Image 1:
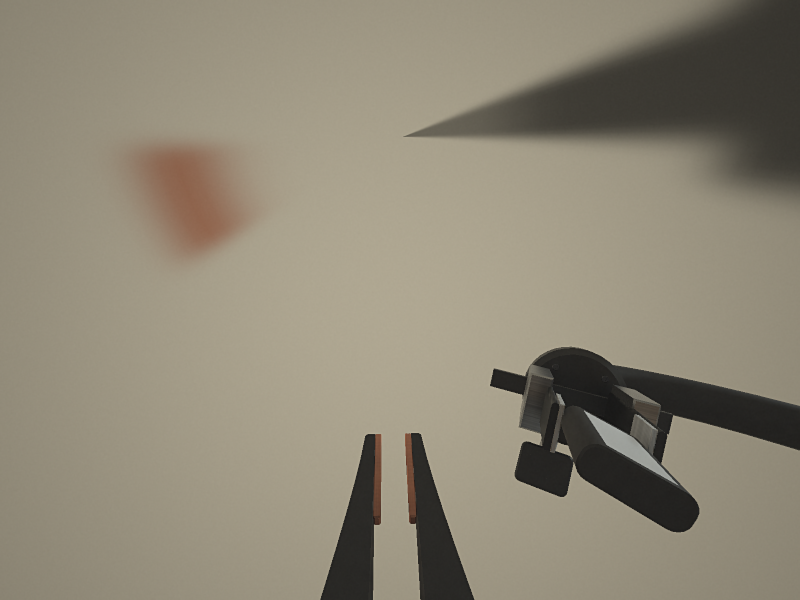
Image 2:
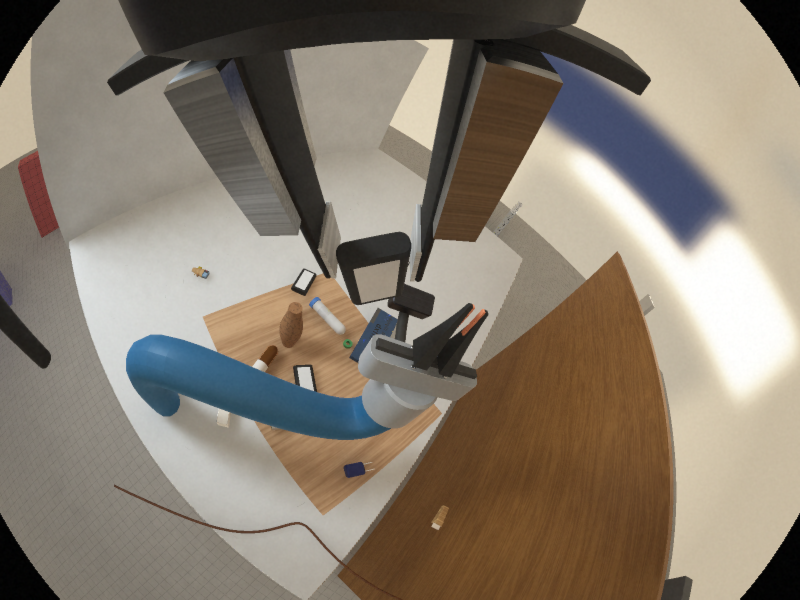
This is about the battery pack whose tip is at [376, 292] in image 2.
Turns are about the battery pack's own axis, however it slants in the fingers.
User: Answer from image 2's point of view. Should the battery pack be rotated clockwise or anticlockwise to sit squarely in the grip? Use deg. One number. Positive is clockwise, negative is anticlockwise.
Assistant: 15
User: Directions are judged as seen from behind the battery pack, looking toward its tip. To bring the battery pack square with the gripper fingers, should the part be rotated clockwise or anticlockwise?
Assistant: clockwise
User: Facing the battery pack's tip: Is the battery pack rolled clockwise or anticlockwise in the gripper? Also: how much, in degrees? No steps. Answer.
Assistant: clockwise, 15 deg
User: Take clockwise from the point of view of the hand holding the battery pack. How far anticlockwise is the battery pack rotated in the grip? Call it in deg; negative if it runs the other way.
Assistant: 15
